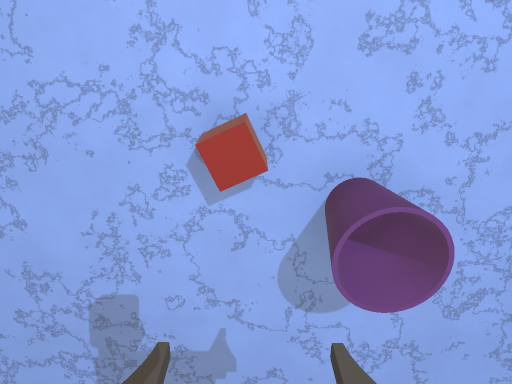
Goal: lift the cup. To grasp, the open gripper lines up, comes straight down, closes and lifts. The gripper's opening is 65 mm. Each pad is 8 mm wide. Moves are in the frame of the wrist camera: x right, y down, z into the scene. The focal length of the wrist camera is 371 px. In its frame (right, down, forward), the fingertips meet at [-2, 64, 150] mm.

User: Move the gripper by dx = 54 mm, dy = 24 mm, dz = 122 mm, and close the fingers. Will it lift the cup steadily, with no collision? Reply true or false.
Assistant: false
